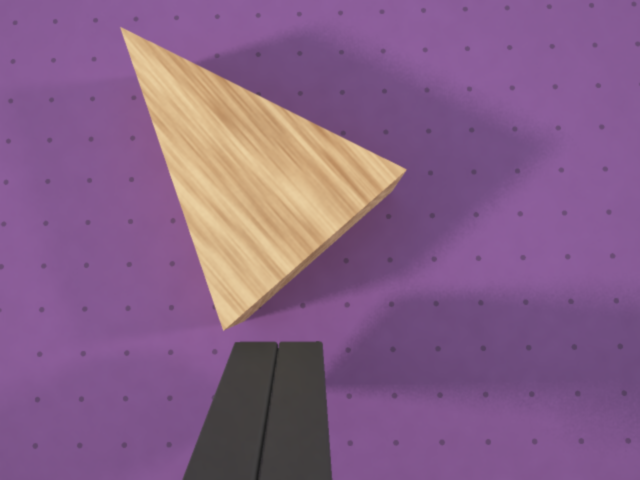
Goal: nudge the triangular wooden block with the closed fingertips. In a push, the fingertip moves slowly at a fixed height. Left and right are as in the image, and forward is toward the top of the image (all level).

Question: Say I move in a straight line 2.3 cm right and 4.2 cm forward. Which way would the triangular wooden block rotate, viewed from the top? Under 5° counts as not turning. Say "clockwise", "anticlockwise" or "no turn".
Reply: anticlockwise

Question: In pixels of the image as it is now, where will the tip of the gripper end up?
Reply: (390, 170)

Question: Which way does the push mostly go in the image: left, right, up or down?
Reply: up

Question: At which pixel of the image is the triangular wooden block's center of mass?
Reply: (256, 183)

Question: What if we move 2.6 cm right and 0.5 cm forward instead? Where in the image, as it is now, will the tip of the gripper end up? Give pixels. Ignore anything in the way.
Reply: (409, 355)

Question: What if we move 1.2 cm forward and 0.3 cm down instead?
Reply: (284, 315)
